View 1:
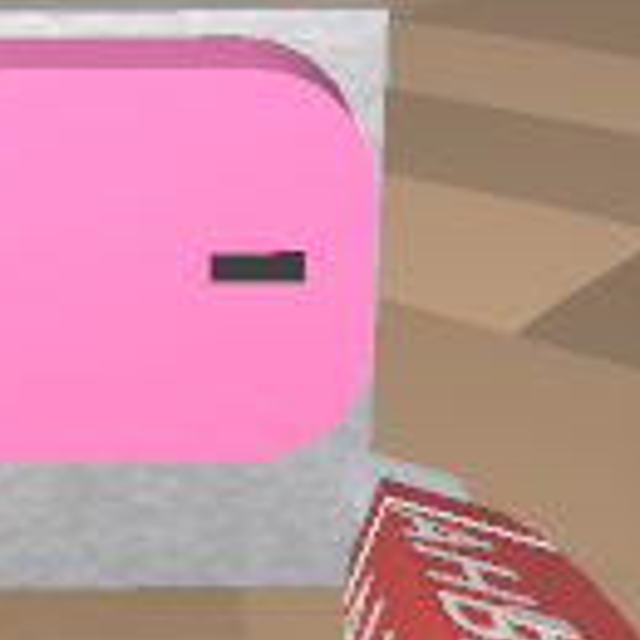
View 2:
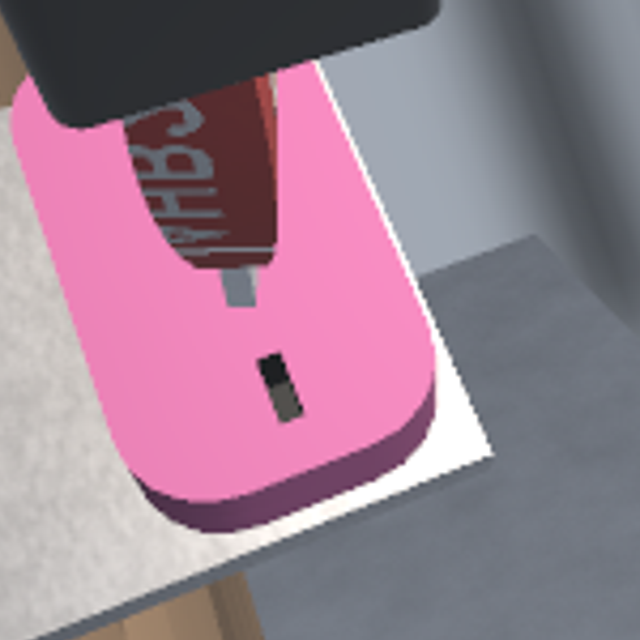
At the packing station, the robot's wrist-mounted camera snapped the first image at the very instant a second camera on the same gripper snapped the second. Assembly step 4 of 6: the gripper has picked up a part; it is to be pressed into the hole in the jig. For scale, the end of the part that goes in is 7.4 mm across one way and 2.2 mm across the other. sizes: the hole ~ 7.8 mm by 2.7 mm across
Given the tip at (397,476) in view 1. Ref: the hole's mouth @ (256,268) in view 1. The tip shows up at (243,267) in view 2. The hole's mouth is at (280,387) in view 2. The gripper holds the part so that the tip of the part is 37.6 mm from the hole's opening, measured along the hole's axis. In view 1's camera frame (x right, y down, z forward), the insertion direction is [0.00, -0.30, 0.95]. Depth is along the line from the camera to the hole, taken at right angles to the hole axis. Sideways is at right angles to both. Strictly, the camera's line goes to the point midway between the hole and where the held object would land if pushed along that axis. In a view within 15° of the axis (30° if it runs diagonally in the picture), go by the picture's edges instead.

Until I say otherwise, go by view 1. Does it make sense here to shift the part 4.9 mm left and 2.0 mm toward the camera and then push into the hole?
Not yet. Swing the part's back end 3° left, pivoting on its tip. Roll it 19° counterclockwise, as seen from its back end. Then make that move, and slide it straight in.
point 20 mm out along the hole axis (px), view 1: (283,363)
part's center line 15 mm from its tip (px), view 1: (453,584)
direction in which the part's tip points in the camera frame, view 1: [-0.05, -0.26, 0.96]
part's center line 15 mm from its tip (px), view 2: (224,177)
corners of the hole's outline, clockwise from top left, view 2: (255,360), (280,351), (305,415), (280,424)
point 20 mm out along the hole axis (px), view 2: (255,305)
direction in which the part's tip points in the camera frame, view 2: [-0.15, 0.43, 0.89]
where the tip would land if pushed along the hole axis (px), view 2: (293,433)
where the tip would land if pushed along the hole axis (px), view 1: (321,272)
